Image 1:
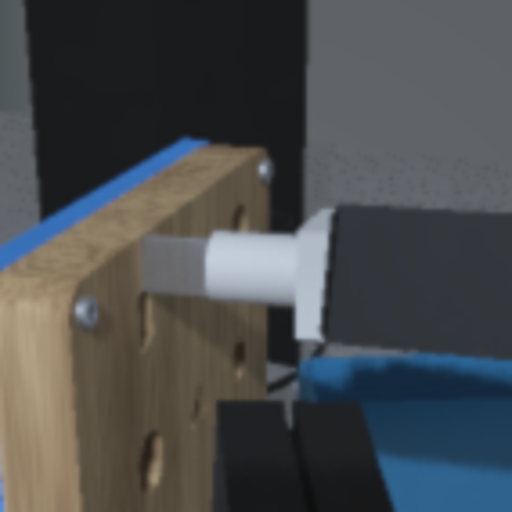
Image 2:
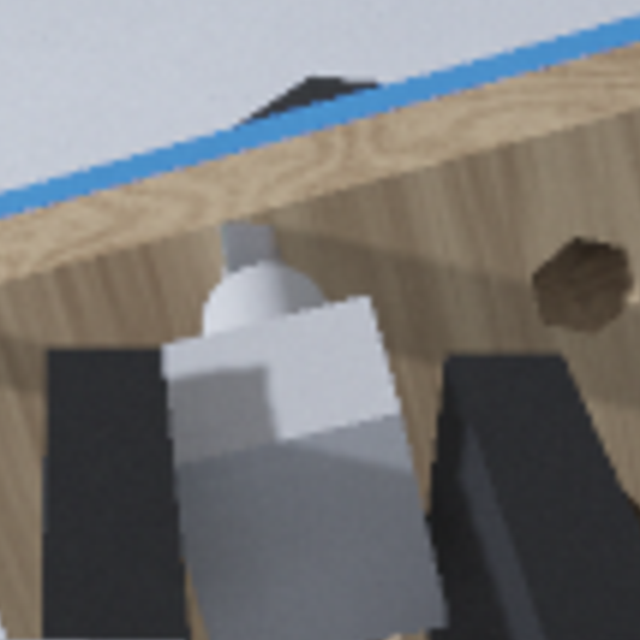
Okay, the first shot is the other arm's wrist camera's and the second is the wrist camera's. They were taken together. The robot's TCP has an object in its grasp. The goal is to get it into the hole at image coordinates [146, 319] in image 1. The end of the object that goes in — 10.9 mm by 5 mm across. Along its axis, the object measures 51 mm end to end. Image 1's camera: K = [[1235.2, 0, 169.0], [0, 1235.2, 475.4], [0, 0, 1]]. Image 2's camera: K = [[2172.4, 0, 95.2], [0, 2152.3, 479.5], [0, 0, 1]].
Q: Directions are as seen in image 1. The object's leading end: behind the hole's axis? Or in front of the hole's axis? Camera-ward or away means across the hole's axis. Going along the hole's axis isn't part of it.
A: in front
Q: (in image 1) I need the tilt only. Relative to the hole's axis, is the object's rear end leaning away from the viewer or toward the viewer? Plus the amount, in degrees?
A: 0°
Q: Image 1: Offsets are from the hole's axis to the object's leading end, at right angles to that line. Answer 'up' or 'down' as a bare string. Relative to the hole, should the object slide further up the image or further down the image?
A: down
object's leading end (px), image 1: (147,261)
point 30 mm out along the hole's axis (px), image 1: (299,333)
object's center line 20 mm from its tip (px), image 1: (249,268)
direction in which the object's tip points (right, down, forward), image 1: [-0.94, -0.12, 0.32]
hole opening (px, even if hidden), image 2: (274,368)
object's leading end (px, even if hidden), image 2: (256,267)
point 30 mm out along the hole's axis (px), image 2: (305,530)
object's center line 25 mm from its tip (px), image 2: (278,388)
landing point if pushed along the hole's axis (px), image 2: (256,266)
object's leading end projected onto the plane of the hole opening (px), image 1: (146,261)
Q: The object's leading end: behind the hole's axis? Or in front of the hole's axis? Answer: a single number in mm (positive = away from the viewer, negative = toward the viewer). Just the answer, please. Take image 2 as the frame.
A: -11.1
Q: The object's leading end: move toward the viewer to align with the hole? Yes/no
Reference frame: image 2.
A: no
